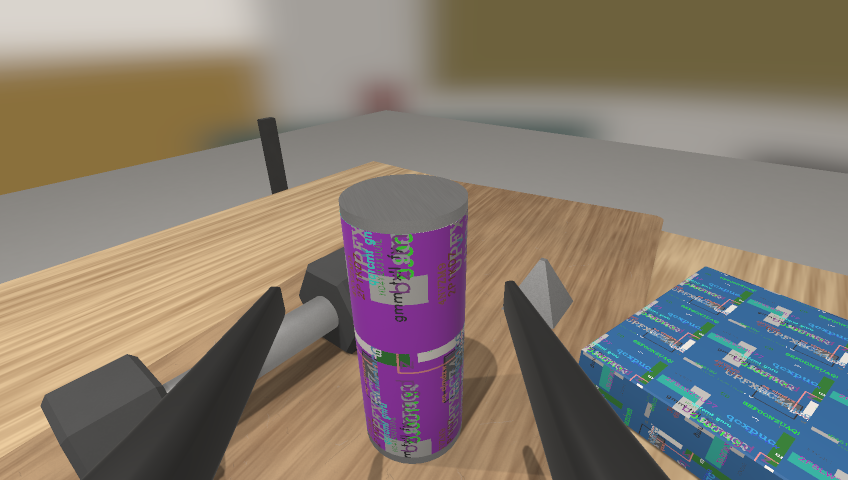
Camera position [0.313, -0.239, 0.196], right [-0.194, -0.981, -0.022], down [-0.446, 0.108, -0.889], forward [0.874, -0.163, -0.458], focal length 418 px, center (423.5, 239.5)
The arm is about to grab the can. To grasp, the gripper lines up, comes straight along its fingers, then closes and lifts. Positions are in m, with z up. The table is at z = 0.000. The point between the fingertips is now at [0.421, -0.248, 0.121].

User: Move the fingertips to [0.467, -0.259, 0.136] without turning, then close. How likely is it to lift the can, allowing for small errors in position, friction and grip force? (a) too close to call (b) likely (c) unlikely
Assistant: a
